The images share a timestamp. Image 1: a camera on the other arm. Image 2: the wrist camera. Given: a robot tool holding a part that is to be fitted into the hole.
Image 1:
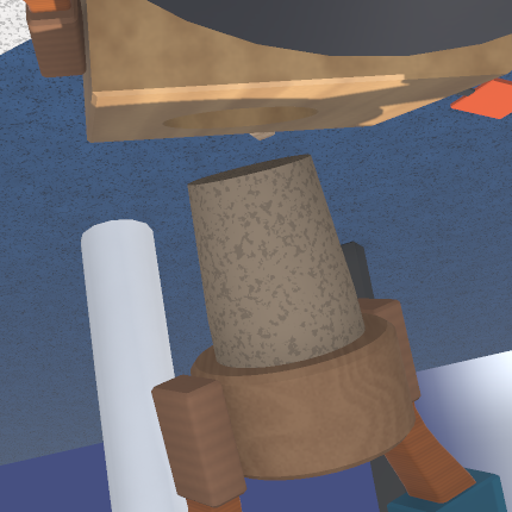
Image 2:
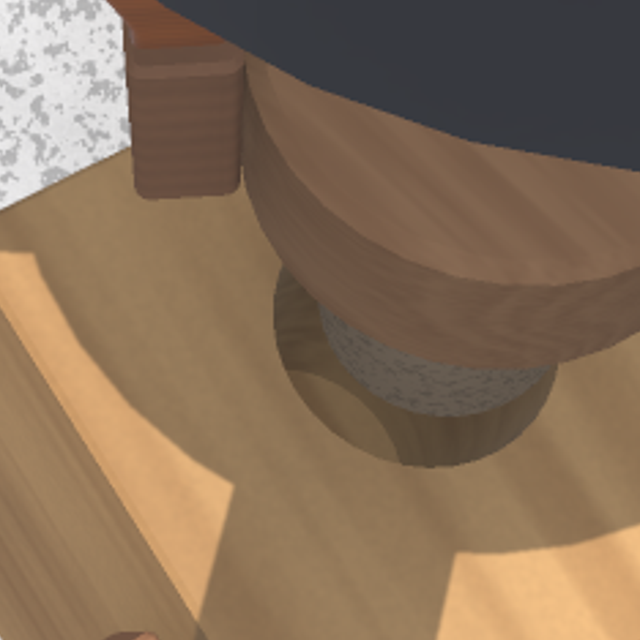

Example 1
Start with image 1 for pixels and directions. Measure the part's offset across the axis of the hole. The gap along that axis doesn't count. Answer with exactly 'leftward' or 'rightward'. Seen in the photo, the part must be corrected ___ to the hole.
leftward
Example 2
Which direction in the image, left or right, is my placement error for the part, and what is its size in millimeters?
Right, 1 mm
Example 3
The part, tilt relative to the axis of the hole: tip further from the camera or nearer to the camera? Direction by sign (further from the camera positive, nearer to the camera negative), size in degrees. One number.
-7.7
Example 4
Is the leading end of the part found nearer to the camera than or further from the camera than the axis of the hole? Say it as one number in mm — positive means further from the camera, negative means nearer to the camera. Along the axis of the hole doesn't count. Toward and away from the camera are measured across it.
0
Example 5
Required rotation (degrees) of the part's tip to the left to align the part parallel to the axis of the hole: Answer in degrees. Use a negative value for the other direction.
-9.5
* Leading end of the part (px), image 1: (248, 169)
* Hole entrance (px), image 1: (239, 118)
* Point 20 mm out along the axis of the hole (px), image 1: (248, 255)
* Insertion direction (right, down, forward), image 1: [-0.06, -1.00, 0.01]
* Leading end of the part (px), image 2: (445, 296)
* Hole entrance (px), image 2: (418, 325)
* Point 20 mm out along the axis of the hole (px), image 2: (508, 217)
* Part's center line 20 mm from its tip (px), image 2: (478, 180)
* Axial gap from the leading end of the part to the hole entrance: 8 mm
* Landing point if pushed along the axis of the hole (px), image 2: (413, 333)
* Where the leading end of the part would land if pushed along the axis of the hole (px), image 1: (244, 117)
